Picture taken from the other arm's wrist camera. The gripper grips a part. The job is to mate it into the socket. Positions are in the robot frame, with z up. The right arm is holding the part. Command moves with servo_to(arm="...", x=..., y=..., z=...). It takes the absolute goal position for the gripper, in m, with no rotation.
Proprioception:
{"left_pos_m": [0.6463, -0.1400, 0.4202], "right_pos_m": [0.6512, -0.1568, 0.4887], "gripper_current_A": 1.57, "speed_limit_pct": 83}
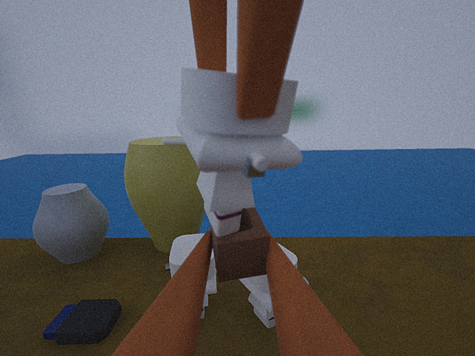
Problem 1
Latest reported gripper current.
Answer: 1.57 A
